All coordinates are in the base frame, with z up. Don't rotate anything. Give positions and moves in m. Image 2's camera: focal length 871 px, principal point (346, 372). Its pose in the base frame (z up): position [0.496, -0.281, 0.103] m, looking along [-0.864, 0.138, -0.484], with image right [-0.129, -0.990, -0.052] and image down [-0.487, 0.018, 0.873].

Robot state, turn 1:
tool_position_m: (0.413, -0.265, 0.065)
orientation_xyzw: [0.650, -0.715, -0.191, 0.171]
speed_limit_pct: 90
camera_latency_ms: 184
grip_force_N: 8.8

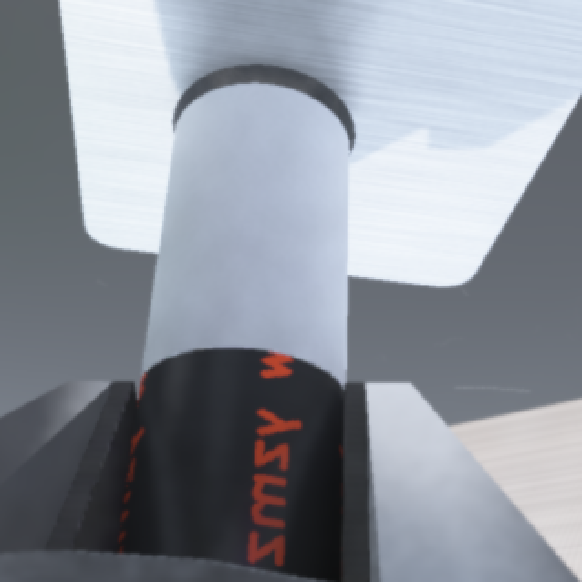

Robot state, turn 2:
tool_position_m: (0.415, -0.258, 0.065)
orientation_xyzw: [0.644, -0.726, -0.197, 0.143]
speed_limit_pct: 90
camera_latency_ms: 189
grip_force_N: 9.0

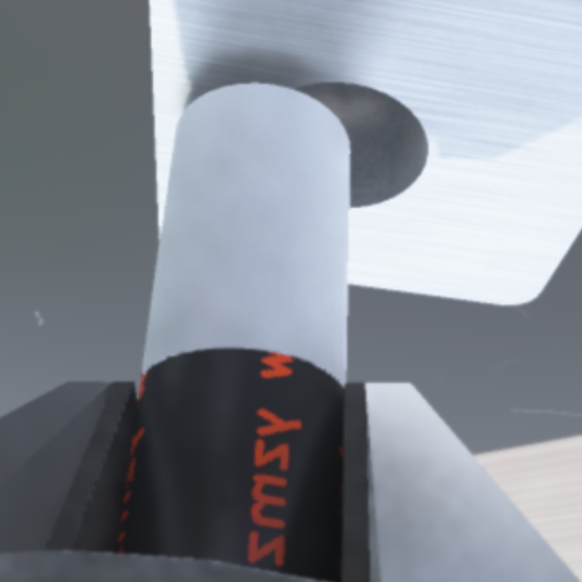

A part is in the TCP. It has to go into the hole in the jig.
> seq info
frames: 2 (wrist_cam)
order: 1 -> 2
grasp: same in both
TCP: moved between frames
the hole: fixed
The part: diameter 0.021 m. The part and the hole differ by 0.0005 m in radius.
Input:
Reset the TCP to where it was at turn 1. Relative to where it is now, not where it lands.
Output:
(-0.002, -0.007, 0.000)
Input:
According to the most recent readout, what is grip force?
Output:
9.0 N
